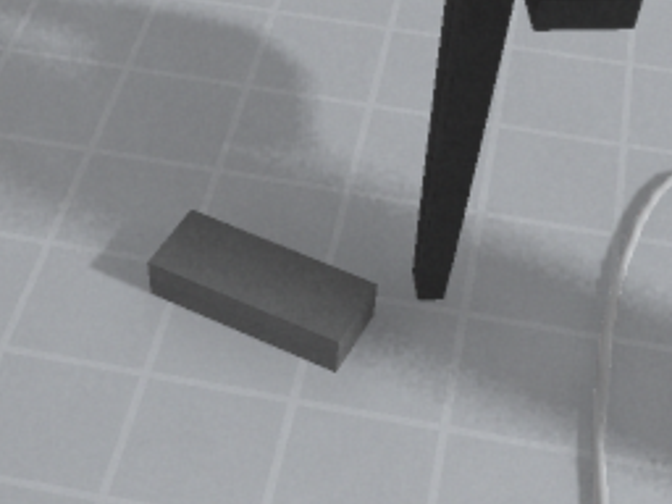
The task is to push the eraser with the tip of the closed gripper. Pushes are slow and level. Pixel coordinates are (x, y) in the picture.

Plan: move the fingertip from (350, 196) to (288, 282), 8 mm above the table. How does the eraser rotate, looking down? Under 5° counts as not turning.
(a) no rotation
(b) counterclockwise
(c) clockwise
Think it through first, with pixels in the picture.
In the picture, it goes mostly down.
The center of mass is at (261, 289). Projected to the push's height, it's at (261, 284).
The push's line passes right of the center of mass.
Pushing down, right of the center of mass, turns it clockwise.
Answer: c
